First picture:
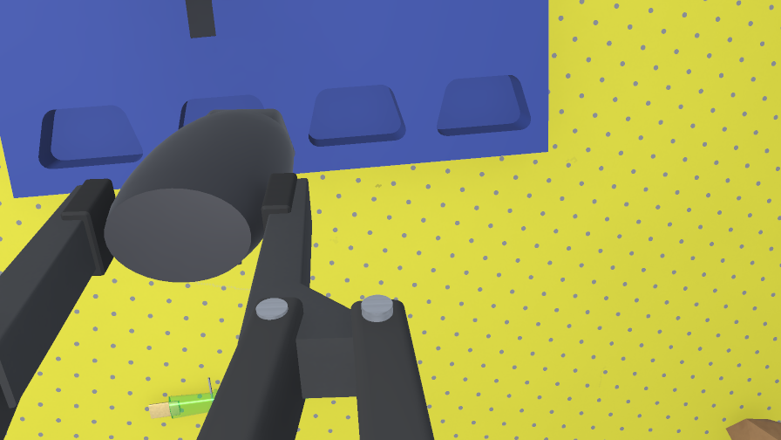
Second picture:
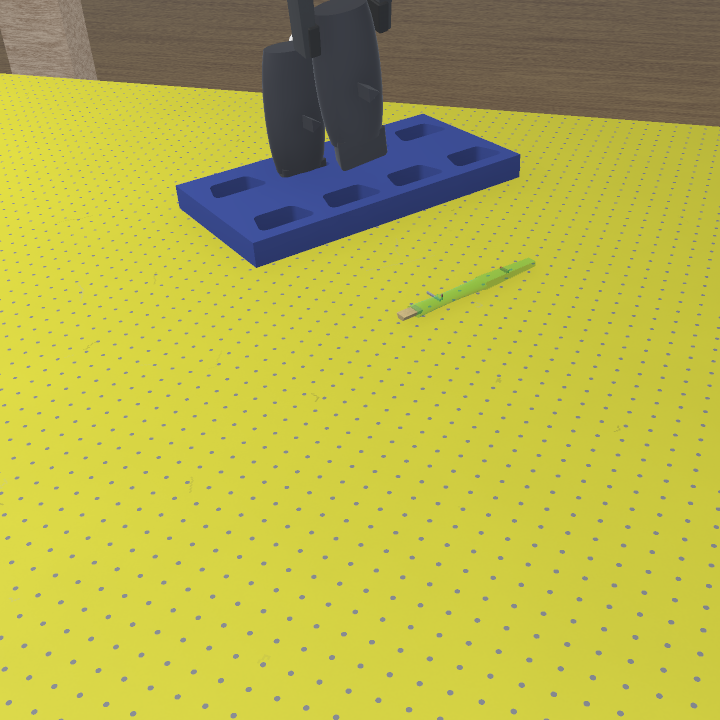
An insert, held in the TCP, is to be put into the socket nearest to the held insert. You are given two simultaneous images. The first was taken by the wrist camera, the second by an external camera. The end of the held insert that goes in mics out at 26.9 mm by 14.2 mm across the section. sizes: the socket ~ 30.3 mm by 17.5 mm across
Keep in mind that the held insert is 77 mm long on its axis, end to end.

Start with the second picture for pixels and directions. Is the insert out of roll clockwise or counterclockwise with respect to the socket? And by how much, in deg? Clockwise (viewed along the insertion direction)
clockwise, 3 degrees
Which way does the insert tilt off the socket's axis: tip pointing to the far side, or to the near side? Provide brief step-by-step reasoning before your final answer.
If it were straight, the insert would be seen about 68° from end-on
It's seen about 62° from end-on
Its back end leans 68 - 62 = 6° to the near side, so its tip points to the far side
So: far side
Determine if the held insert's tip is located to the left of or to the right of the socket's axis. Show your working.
Tip at x=359, y=158, socket at x=348, y=194
Gap along the axis ≈ 17.6 mm
Pushed straight in, it lands at x=361, y=190
Its miss has a component of 12.4 px right
Scale that way ≈ 1.95 px/mm
Offset = 12.4 / 1.95 = 6.4 mm
So: right
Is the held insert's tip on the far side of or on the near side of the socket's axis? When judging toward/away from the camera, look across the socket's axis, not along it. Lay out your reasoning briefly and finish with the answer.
Tip at x=359, y=158, socket at x=348, y=194
Gap along the axis ≈ 17.6 mm
Pushed straight in, it lands at x=361, y=190
Its miss has a component of 3.5 px to the far side
Scale that way ≈ 0.79 px/mm
Offset = 3.5 / 0.79 = 4.4 mm
So: far side
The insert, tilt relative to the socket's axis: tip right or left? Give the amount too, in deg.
right, 4 degrees
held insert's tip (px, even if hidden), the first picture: x=246, y=133
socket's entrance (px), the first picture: x=224, y=125
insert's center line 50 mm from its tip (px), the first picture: x=208, y=190
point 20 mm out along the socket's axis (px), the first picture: x=217, y=138
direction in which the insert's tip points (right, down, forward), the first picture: [-0.01, -0.36, 0.93]
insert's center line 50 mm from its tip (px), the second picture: x=346, y=62
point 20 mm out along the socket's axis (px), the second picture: x=346, y=157
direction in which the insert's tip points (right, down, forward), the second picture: [0.12, 0.76, 0.64]
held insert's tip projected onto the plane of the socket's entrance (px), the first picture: x=250, y=122
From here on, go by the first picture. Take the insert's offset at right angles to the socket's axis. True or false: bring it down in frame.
True
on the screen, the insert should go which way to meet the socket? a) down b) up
a
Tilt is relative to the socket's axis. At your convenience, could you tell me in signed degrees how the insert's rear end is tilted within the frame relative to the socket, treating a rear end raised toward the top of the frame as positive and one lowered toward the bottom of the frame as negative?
-4°
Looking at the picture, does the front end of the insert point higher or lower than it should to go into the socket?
higher
